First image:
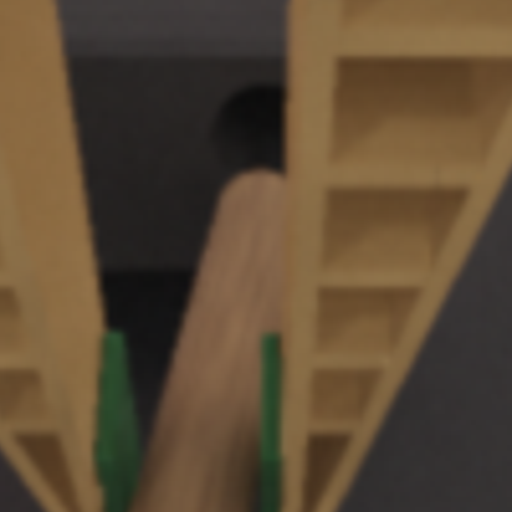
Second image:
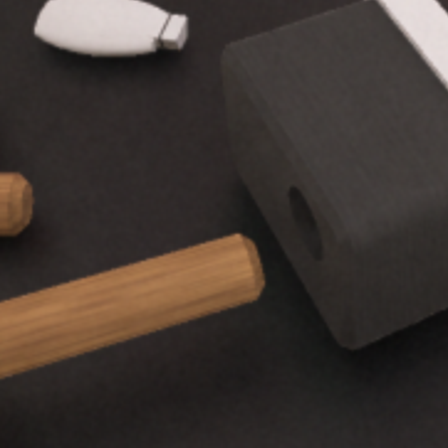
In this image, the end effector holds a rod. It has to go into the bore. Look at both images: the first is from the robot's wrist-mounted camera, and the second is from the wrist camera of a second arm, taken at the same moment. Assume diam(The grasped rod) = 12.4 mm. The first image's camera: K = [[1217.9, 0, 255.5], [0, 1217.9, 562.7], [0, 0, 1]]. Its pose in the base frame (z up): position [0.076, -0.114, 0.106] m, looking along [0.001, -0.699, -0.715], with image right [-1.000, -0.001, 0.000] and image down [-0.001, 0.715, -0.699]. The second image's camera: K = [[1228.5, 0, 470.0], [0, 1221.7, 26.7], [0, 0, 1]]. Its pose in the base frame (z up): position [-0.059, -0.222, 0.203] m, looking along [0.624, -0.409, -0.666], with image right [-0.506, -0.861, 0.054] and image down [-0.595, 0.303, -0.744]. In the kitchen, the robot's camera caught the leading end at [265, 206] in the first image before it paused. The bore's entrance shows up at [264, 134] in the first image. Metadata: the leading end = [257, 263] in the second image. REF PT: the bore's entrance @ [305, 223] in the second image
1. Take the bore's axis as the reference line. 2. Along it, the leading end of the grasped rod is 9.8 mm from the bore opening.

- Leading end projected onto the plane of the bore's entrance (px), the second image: [306, 243]
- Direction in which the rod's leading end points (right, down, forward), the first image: [0.13, -0.72, 0.69]

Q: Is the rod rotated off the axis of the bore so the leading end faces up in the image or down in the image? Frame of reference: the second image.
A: Down

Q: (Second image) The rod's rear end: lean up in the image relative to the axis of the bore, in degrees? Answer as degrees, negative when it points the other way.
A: 6

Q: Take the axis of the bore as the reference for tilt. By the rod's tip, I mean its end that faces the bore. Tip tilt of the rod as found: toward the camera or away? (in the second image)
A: As found, the tip is tilted 5° toward the camera.
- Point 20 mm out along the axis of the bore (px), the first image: [265, 207]
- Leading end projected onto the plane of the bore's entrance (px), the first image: [265, 172]
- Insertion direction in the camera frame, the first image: [0.00, -0.71, 0.70]

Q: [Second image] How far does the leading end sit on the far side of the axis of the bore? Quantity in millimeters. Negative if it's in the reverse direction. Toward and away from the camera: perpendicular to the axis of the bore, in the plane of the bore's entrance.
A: 4.5

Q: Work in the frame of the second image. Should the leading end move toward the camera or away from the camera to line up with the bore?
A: Toward
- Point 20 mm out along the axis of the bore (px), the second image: [201, 265]
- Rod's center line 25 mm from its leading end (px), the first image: [240, 309]
